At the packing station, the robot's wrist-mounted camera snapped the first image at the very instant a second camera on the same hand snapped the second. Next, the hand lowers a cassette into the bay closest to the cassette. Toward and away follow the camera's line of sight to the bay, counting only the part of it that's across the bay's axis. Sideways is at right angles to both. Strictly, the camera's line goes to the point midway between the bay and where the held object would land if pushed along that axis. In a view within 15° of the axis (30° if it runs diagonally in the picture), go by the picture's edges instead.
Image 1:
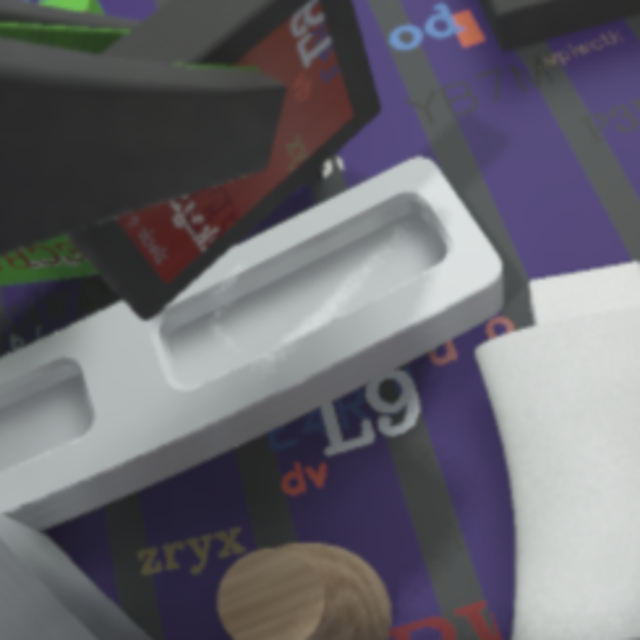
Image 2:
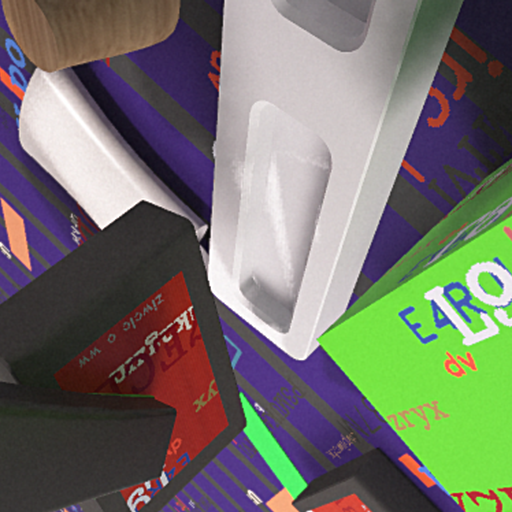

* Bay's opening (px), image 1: [299, 289]
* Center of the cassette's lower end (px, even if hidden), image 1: [245, 193]
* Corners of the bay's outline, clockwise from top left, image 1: [151, 320], [413, 191], [453, 252], [177, 390]
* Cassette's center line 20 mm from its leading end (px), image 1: [206, 116]
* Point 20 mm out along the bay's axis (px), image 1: [269, 234]
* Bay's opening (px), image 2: [272, 236]
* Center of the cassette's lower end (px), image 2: [201, 326]
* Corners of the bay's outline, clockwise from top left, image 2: [257, 100], [329, 149], [283, 334], [234, 295]
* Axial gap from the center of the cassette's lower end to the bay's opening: 26.1 mm
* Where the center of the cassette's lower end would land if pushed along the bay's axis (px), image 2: [291, 249]
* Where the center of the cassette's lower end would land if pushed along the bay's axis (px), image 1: [286, 269]
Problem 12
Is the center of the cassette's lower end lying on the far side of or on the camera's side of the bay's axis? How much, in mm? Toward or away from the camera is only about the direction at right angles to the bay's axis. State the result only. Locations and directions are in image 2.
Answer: 2.5 mm to the camera's side
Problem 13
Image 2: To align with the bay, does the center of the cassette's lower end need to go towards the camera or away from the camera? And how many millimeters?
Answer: 2.5 mm away
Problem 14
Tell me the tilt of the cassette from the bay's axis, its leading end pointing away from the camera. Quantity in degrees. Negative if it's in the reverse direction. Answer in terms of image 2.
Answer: 0
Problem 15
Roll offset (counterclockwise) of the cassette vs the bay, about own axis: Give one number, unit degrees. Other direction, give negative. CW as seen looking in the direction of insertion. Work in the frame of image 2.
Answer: +20
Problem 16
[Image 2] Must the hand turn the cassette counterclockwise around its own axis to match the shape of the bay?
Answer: No
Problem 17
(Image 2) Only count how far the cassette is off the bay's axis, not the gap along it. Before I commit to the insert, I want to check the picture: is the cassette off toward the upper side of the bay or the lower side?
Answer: It's off toward the lower side in the picture.
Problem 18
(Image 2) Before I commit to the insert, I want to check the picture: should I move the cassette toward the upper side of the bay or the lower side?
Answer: Move it toward the upper side in the picture.
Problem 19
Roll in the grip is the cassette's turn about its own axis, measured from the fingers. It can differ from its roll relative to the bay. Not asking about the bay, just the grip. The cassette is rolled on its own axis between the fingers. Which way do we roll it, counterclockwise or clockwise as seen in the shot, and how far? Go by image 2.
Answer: Counterclockwise, 6°
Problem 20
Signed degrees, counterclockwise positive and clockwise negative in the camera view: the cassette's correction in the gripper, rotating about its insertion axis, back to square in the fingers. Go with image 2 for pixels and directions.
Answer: 6°
